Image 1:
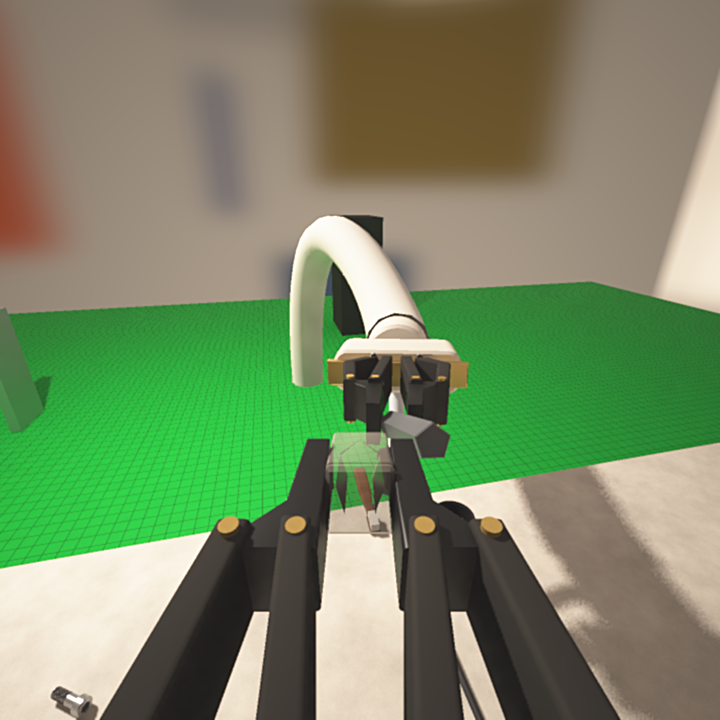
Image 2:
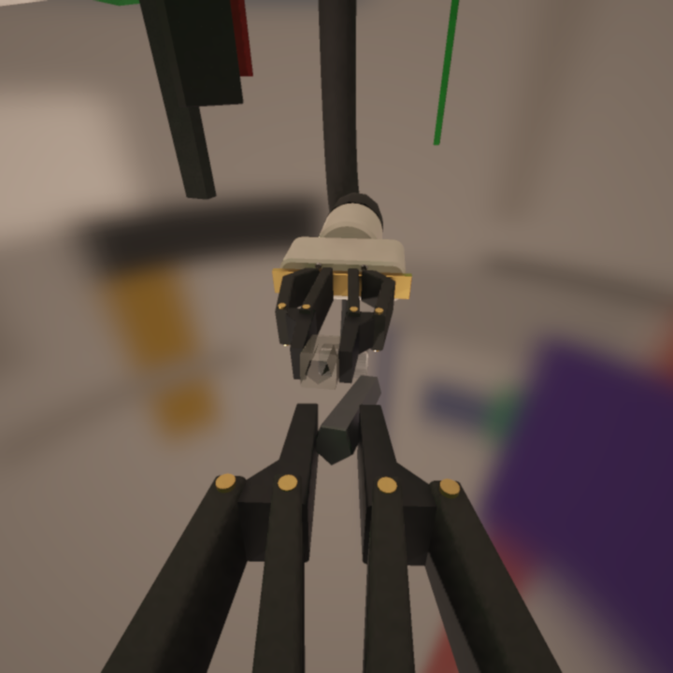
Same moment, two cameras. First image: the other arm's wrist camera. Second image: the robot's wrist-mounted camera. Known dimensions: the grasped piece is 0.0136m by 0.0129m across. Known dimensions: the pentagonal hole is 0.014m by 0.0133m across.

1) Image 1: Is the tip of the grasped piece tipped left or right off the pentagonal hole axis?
Right
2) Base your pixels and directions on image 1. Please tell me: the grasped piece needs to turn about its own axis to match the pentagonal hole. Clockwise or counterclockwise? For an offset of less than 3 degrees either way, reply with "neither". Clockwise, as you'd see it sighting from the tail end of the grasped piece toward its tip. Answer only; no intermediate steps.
neither
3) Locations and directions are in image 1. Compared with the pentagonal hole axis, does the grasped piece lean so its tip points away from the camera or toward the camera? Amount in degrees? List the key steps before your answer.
Tip at (433, 442)
50 mm back along its center line: (399, 427)
If it were straight, that would be at (413, 409)
The difference has a component of 13.5 px away from the camera
At about 2.0 px/mm, that's 13.5 / 2.0 = 6.8 mm
Its tail end leans asin(6.8 / 50) = 8° that way, so its tip points toward the camera
=> 8 degrees toward
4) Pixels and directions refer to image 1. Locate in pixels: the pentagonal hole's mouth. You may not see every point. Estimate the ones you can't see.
(359, 459)
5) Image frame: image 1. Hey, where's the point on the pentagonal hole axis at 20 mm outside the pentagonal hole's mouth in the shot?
(359, 441)
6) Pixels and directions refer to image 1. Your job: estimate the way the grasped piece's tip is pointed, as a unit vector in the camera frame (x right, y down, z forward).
[0.13, -0.07, -0.99]
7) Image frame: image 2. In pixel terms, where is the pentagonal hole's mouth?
(318, 371)
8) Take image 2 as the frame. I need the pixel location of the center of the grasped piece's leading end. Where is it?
(368, 386)
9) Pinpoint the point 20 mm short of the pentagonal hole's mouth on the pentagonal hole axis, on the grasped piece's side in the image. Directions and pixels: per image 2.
(310, 388)
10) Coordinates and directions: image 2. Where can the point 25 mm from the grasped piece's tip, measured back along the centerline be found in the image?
(359, 401)
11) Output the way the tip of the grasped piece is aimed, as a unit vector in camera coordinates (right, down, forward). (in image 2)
[0.25, -0.12, 0.96]
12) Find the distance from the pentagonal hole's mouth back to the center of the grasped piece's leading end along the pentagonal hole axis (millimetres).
1.6
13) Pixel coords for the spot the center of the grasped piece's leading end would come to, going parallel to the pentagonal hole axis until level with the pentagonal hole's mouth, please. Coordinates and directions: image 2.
(368, 385)
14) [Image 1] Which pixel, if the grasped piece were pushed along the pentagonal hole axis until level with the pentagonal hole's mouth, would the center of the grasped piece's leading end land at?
(434, 443)
